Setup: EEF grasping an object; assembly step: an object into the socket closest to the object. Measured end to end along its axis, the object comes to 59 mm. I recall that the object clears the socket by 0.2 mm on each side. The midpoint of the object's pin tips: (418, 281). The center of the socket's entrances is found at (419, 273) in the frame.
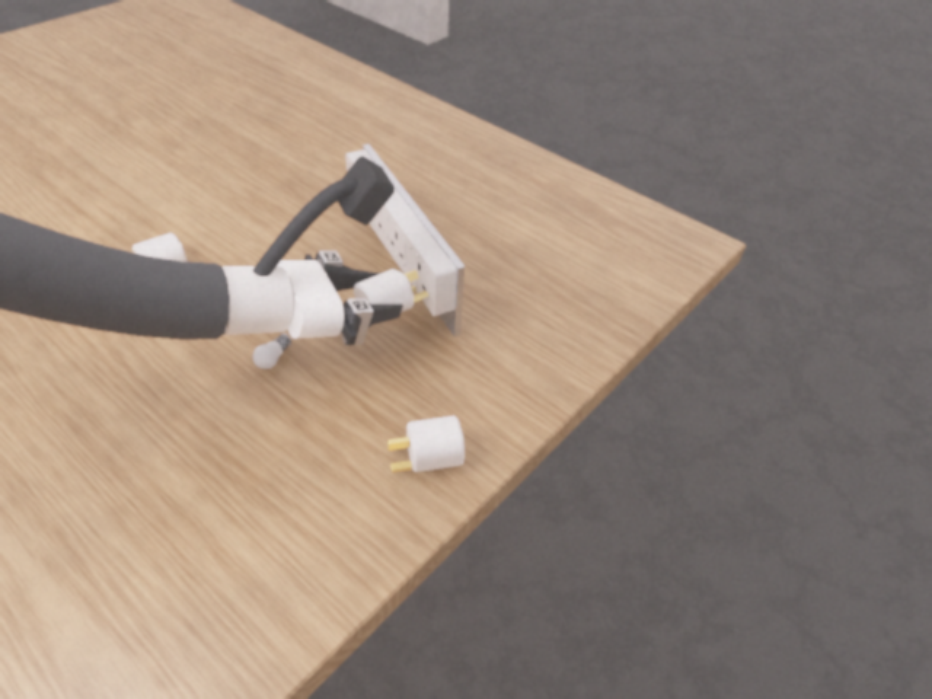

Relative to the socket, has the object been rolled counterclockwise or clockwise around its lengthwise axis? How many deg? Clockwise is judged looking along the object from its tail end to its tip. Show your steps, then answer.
Across its tip, its midline runs from (416, 269) to (421, 292)
Matched to the socket, that would run from (418, 271) to (418, 290)
So it's rolled about 23° counterclockwise
Answer: 23 degrees counterclockwise
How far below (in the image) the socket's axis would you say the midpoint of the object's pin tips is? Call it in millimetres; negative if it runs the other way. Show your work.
Tip at (418, 281), socket at (419, 273)
Gap along the axis ≈ 3.8 mm
Pushed straight in, it lands at (422, 280)
Its miss has a component of 7.3 px down in the image
Scale that way ≈ 1.07 px/mm
Offset = 7.3 / 1.07 = 6.8 mm
Answer: 6.8
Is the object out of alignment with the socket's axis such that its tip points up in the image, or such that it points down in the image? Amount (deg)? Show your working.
Tip at (418, 281)
50 mm back along its center line: (372, 300)
If it were straight, that would be at (369, 295)
The difference has a component of 6.0 px down in the image
At about 1.1 px/mm, that's 6.0 / 1.1 = 5.5 mm
Its tail end leans asin(5.5 / 50) = 6° that way, so its tip points up in the image
Answer: 6 degrees up
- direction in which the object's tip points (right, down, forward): [0.81, -0.40, 0.44]
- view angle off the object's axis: 65 degrees
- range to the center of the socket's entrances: 68.3 cm
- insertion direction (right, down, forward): [0.89, -0.30, 0.35]
